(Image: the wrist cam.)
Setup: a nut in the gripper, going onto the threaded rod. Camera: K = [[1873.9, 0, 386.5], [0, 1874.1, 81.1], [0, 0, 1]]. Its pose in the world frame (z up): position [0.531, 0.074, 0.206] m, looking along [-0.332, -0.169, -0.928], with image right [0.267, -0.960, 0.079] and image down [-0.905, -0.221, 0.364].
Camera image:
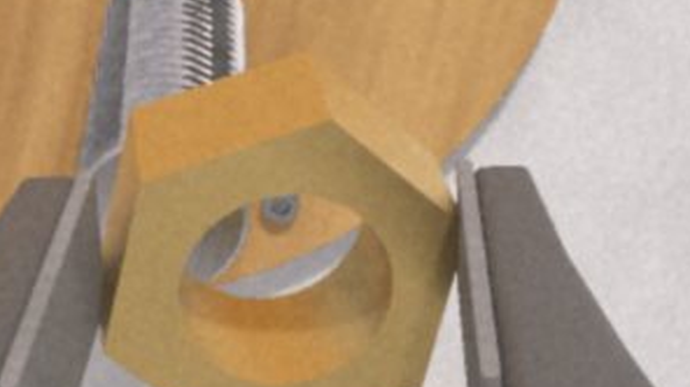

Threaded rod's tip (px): (160, 218)
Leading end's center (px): (265, 210)
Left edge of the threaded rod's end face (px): (77, 218)
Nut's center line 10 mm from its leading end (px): (280, 269)
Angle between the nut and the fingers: 10.5 degrees
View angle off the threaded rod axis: 25.6 degrees
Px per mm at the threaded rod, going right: 11.5
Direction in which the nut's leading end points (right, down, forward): [-0.18, -0.40, 0.90]
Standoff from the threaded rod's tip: 8.0 mm
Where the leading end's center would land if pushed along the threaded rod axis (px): (263, 171)
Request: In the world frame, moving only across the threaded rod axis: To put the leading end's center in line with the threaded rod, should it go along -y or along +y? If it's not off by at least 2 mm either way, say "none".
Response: +y
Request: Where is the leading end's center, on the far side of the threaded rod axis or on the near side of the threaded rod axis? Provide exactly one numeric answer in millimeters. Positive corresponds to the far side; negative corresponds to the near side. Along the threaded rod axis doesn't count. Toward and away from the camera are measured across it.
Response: -4.7
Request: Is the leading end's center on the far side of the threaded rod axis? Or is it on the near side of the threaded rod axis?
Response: Near side
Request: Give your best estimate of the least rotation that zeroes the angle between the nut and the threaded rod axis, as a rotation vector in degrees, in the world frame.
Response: [-6, 1, 0]
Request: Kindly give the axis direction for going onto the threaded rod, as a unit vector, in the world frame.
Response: [0.00, 0.00, -1.00]
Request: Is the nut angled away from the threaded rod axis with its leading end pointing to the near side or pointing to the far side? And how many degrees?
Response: Near side, 2.0 degrees
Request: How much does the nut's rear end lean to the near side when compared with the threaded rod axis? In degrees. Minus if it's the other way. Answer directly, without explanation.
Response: -2.0
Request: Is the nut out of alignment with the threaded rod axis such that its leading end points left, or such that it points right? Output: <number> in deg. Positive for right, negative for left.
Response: -5.7
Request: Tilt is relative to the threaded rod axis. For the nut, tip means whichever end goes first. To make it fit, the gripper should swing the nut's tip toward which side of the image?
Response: Right
